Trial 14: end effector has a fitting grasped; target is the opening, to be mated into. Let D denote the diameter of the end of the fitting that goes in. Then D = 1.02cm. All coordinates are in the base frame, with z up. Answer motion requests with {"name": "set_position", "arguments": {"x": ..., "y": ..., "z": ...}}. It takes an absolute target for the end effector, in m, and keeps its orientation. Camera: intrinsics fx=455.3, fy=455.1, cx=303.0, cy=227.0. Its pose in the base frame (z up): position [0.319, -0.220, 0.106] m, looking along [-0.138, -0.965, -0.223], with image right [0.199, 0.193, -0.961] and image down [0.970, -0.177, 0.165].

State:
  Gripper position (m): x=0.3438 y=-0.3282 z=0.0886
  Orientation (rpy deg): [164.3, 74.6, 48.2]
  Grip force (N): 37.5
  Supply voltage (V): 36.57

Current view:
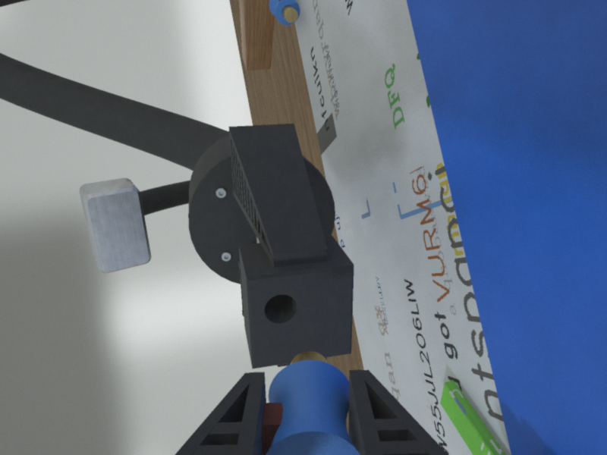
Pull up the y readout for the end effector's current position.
-0.3282 m

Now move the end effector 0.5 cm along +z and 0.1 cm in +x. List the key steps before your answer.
Now at x=0.3438 y=-0.3282 z=0.0886
Move by x=0.0010 y=0.0000 z=0.0050
x: 0.3438 + 0.0010 = 0.3448
y: -0.3282 + 0.0000 = -0.3282
z: 0.0886 + 0.0050 = 0.0936
So: {"name": "set_position", "arguments": {"x": 0.3448, "y": -0.3282, "z": 0.0936}}

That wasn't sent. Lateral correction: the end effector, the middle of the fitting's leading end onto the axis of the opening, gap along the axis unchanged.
{"name": "set_position", "arguments": {"x": 0.3428, "y": -0.3277, "z": 0.0910}}
